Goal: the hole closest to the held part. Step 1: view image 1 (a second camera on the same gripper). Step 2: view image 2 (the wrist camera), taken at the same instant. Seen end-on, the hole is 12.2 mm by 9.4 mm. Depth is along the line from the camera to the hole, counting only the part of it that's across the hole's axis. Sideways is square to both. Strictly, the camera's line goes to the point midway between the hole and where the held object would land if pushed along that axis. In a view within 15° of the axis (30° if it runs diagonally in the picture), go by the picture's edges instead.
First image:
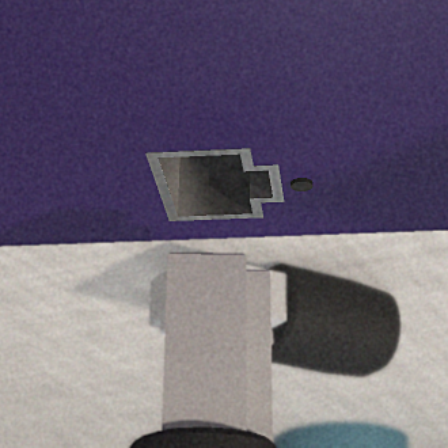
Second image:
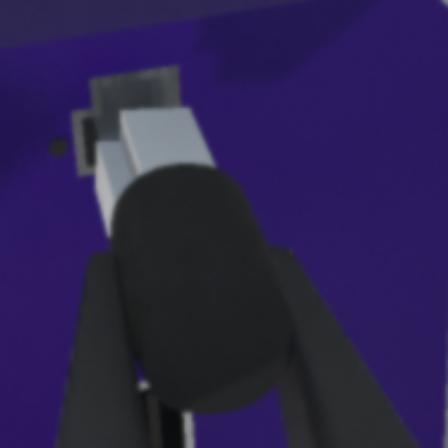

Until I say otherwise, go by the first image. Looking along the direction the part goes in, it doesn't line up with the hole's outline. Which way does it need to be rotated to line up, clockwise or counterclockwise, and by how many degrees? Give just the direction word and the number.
counterclockwise 7
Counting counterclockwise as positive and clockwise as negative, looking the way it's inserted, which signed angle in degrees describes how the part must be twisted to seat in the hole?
7°
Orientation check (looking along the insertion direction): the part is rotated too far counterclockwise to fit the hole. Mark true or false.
False
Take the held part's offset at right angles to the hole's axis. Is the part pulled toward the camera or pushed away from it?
pushed
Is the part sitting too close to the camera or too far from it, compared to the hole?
Too far
